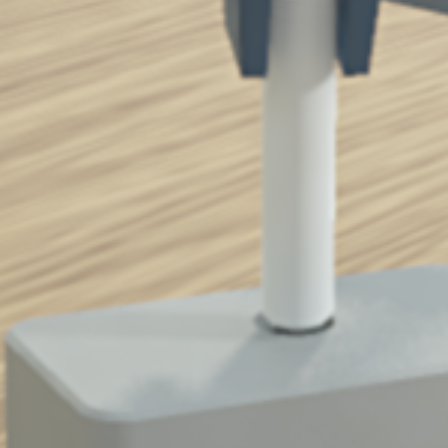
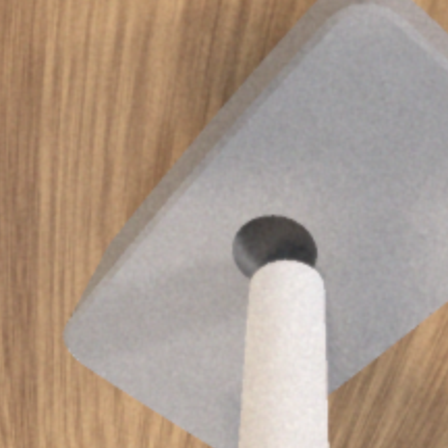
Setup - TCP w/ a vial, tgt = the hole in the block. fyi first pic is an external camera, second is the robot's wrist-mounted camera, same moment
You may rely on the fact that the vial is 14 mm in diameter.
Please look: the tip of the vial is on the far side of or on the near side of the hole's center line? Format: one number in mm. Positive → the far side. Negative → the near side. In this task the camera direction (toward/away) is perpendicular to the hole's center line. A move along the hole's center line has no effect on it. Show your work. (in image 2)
Image 2: tip at [286, 284], hole at [274, 252]
Image 1: tip at [296, 312], hole at [293, 320]
Let g be the gap along the axis, d the offset away from image 2's camera, and s the offset to the right in image 2
s ≈ 3.3 mm
In image 2 it looks 5.4 mm out along the axis: 0.54 g + 0.84 d - 0.02 s = 5.4
In image 1 it looks 1.6 mm out along the axis: 0.94 g - 0.3 d - 0.19 s = 1.6
Solving: g = 3.7 mm, d = 4.1 mm
=> 4.1
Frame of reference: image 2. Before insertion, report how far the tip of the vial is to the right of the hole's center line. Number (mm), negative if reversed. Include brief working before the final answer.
Tip at [286, 284], hole at [274, 252]
Gap along the axis ≈ 3.7 mm
Pushed straight in, it lands at [288, 273]
Its miss has a component of 17.3 px right
Scale that way ≈ 5.19 px/mm
Offset = 17.3 / 5.19 = 3.3 mm
=> 3.3
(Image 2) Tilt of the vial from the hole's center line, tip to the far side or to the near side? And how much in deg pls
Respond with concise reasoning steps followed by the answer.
Tip at [286, 284]
30 mm back along its center line: [284, 416]
If it were straight, that would be at [270, 394]
The difference has a component of 22.5 px to the far side
At about 4.42 px/mm, that's 22.5 / 4.42 = 5.1 mm
Its rear end leans asin(5.1 / 30) = 10° that way, so its tip points to the near side
=> 10° to the near side
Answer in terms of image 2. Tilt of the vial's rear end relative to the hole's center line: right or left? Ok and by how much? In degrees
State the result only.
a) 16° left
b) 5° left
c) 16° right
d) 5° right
d
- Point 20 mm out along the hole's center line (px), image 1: [295, 226]
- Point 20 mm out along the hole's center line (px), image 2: [262, 316]
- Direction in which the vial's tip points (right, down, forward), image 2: [0.02, -0.70, 0.71]
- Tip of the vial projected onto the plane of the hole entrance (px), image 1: [296, 330]
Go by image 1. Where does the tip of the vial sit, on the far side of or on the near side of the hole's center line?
Near side
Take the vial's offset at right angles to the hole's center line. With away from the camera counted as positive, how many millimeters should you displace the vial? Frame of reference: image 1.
5.3 mm
